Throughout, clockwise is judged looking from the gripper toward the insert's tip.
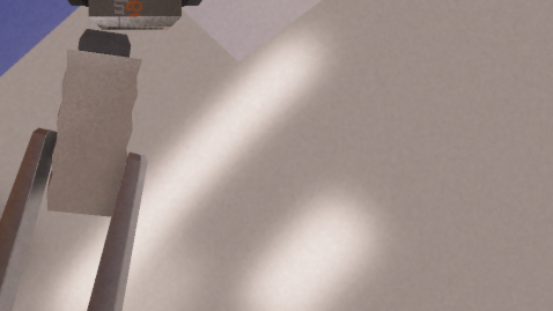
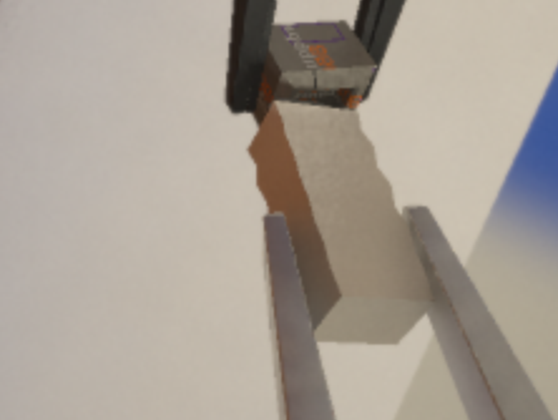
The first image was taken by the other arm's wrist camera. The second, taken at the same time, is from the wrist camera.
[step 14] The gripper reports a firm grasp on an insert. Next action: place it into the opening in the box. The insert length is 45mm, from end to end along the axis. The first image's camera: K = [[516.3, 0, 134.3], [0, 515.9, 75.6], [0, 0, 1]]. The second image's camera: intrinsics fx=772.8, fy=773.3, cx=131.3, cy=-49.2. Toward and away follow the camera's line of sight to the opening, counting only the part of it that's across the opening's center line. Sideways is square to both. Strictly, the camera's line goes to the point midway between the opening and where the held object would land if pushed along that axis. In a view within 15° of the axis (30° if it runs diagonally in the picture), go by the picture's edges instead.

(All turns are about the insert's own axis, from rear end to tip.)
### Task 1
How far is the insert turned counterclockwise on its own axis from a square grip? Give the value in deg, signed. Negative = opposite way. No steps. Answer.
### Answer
-19.6
